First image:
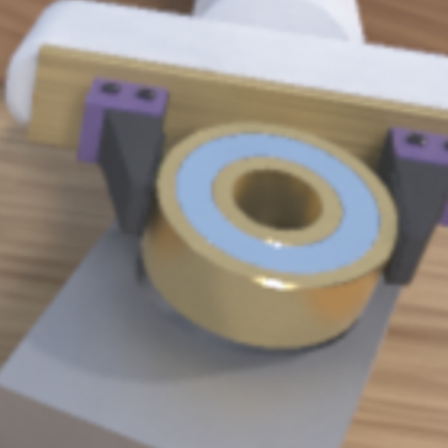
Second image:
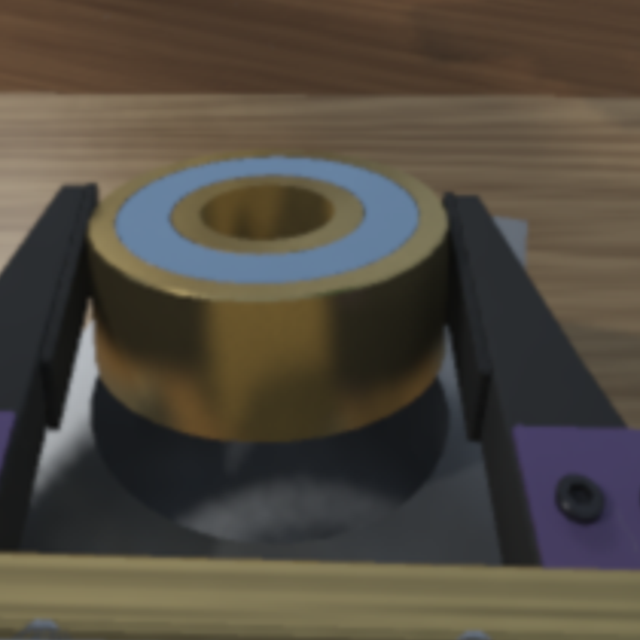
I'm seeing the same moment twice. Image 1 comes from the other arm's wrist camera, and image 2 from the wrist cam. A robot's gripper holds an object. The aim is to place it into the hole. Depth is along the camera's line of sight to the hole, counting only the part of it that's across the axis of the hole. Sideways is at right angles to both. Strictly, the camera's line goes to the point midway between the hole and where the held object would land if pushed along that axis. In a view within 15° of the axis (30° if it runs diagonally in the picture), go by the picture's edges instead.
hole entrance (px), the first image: [247, 279]
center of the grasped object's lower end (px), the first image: [254, 260]
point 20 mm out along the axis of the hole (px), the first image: [267, 201]
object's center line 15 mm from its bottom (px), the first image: [274, 206]
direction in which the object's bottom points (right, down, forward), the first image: [-0.06, 0.68, 0.73]
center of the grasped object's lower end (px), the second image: [270, 331]
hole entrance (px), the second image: [269, 394]
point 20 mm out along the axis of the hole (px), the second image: [274, 262]
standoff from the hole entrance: 7.5 mm
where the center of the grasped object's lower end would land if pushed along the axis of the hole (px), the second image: [269, 379]
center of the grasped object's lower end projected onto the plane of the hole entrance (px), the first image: [247, 288]

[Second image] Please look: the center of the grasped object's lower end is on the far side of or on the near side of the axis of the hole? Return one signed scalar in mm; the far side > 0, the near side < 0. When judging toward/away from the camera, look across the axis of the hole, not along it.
3.0

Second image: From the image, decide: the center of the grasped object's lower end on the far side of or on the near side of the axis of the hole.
far side

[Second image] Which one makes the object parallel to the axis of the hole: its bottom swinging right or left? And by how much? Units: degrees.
left, 3.5°

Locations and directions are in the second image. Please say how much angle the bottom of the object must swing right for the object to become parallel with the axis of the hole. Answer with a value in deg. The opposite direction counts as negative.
-3.5

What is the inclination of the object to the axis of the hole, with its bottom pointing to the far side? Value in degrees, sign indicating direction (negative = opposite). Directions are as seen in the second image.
-7.1
